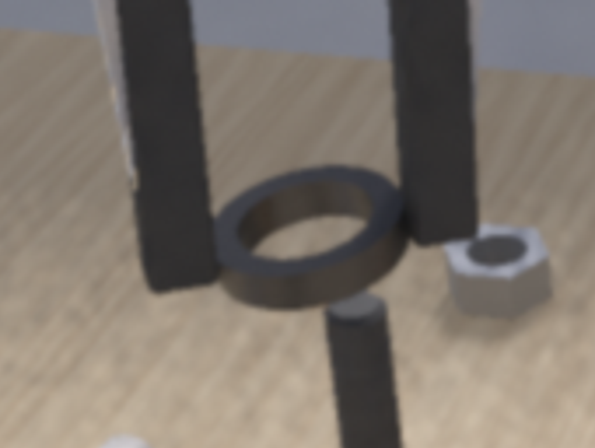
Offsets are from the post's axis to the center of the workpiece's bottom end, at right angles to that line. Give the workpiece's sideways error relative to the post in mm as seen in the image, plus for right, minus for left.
-4.0 mm
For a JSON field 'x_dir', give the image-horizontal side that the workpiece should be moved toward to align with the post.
right
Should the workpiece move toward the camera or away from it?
away
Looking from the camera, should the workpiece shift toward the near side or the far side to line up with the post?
Far side
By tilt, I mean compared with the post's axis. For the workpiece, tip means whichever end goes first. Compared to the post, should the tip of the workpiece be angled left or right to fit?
Left.
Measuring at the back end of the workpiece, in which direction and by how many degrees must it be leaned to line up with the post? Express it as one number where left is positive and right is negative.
-6°
